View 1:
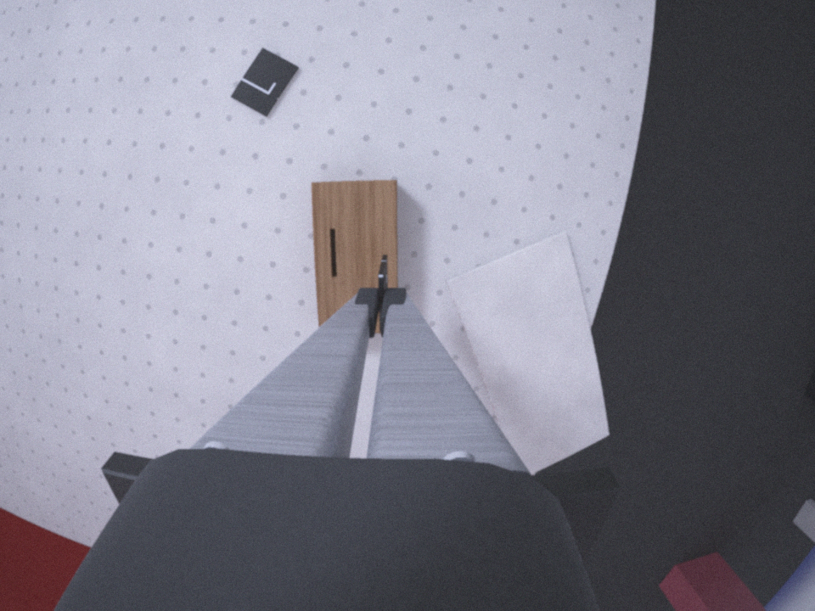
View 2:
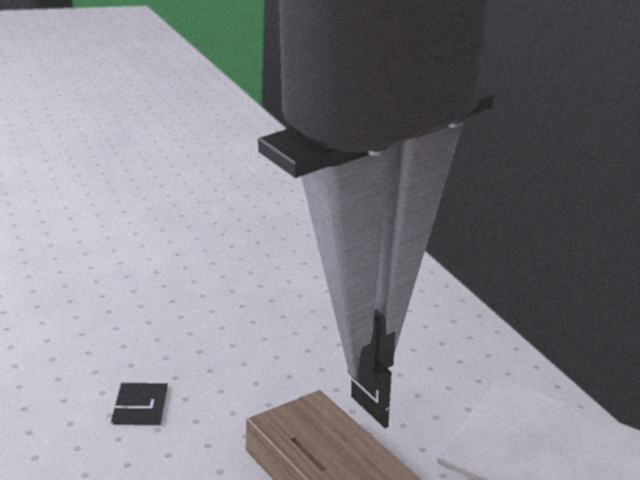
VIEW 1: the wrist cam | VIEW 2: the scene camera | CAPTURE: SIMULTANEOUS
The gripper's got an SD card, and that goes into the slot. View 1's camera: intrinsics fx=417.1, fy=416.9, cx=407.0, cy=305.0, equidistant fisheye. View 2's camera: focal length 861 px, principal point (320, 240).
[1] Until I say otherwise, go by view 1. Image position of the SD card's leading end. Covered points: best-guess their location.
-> (385, 279)
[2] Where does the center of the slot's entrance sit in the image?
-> (333, 253)
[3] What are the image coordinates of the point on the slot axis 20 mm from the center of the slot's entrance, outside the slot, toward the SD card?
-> (330, 260)
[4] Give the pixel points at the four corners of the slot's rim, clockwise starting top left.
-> (329, 228), (335, 228), (337, 277), (331, 277)
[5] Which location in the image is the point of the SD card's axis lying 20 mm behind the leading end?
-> (383, 293)
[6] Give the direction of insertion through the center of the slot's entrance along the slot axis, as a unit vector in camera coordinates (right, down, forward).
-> [-0.12, -0.29, 0.95]
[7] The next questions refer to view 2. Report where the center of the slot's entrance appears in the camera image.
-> (308, 453)
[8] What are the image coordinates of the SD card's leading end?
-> (369, 411)
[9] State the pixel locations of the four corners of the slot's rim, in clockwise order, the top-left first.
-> (289, 439), (294, 437), (327, 469), (322, 471)
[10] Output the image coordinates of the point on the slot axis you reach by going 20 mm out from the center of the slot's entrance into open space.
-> (310, 417)
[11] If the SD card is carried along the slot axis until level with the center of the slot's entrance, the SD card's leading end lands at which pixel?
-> (365, 446)
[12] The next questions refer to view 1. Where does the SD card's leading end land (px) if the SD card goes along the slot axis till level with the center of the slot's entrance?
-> (382, 270)
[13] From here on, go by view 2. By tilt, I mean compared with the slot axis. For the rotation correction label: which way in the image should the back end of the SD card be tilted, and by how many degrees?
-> Right, 3°
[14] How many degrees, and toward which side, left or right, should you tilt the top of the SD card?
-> 3 degrees, right
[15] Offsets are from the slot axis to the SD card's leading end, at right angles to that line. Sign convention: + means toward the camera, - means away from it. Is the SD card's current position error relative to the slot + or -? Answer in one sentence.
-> The error is -.
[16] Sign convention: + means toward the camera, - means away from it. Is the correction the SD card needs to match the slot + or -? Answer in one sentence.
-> The correction is +.
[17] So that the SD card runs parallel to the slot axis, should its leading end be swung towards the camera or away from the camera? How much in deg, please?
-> 7 degrees towards
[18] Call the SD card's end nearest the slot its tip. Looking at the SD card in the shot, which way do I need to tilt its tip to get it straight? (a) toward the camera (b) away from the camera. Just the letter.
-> a
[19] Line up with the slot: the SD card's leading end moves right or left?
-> left
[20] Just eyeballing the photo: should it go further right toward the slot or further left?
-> It should go further left.
